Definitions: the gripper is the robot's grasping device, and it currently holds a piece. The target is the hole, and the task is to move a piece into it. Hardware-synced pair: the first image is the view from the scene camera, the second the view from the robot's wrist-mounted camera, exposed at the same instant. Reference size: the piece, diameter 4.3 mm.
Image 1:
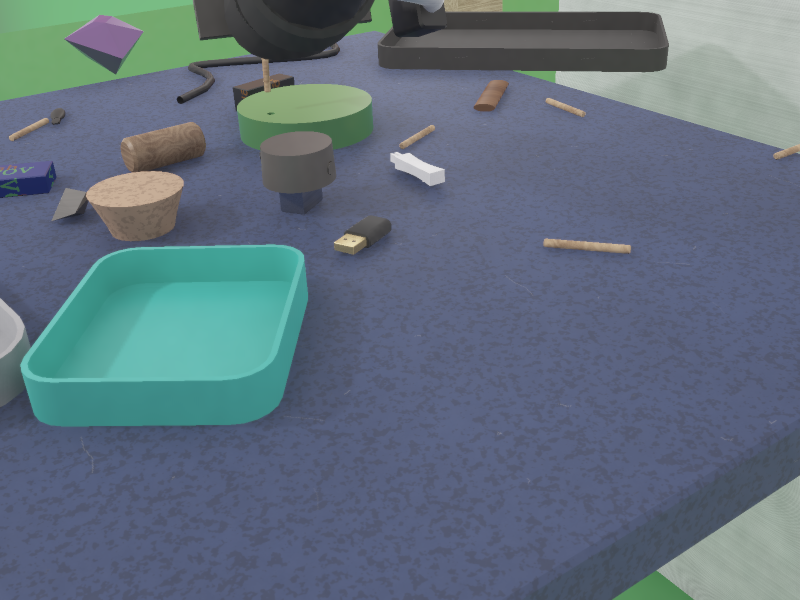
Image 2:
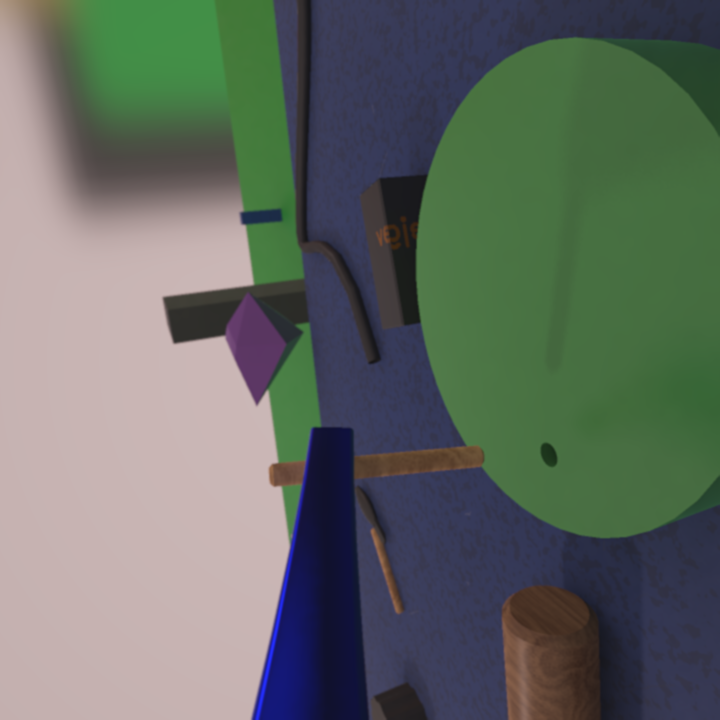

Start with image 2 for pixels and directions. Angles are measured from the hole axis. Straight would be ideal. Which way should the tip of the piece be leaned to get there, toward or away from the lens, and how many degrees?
Away from the lens, 5°

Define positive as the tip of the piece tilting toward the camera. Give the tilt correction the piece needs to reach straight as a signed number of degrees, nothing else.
-5

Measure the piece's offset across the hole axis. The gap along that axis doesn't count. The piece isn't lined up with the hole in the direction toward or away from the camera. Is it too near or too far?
Too far

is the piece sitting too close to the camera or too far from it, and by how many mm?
too far from the camera, 2.8 mm

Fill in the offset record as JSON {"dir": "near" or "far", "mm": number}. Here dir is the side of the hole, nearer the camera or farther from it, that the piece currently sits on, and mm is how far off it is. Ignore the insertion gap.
{"dir": "far", "mm": 2.8}

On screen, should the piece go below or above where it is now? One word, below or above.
below

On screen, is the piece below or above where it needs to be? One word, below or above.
above

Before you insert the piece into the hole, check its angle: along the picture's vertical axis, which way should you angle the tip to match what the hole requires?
Up

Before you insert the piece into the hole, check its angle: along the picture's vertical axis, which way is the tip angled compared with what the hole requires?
Down

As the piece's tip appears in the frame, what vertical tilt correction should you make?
Tip tilted up
